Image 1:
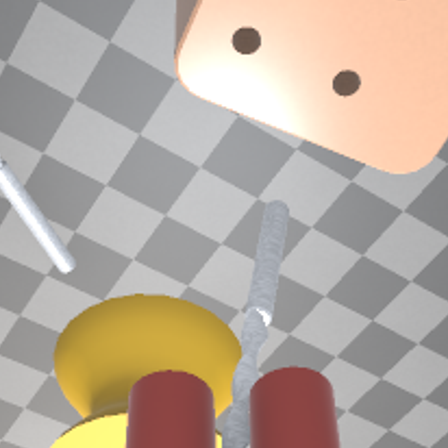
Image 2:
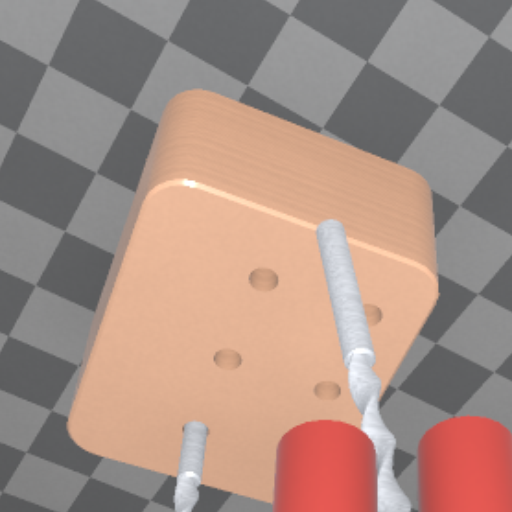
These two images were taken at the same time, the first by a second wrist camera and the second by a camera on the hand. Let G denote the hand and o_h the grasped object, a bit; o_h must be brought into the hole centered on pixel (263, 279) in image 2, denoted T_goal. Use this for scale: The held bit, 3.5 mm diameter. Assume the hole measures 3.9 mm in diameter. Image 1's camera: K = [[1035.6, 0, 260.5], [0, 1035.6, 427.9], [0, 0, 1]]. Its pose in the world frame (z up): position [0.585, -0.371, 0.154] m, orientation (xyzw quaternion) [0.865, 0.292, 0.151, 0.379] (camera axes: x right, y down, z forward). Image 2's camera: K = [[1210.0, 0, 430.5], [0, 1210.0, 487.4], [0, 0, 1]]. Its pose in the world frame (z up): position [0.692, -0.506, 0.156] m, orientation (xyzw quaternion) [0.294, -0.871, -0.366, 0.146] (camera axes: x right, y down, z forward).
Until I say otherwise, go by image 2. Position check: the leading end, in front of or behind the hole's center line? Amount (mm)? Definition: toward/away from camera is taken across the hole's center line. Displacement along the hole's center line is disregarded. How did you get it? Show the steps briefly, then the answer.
Image 2: leading end at (329, 229), hole at (263, 279)
Image 1: leading end at (277, 209), hole at (346, 83)
Let g be the gap along the axis, d the offset away from image 2's camera, and s the offset to the right in image 2
s ≈ 7.9 mm
In image 2 it looks -6.8 mm out along the axis: 0.6 g + 0.8 d - 0.03 s = -6.8
In image 1 it looks 14.6 mm out along the axis: 0.51 g - 0.81 d - 0.3 s = 14.6
Solving: g = 9.2 mm, d = -15.1 mm
=> In front, 15.1 mm

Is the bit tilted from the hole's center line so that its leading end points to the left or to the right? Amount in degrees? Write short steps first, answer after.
Leading end at (329, 229)
30 mm back along its center line: (369, 400)
If it were straight, that would be at (324, 396)
The difference has a component of 44.8 px to the right
At about 9.64 px/mm, that's 44.8 / 9.64 = 4.6 mm
Its tail end leans asin(4.6 / 30) = 9° that way, so its leading end points to the left
=> Left, 9°
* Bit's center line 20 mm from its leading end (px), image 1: (261, 298)
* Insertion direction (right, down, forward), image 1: [-0.04, -0.74, 0.67]
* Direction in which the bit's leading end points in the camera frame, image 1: [0.11, -0.72, 0.69]
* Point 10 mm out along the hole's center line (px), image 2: (259, 326)
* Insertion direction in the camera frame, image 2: [-0.04, -0.72, 0.69]
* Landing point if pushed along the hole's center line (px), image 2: (331, 187)
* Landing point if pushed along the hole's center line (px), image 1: (274, 171)

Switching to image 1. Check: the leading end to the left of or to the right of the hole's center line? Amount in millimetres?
Left, 11.8 mm

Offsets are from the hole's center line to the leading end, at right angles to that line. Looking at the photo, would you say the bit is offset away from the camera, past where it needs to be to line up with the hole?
Yes

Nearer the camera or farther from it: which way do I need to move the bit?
Nearer the camera.
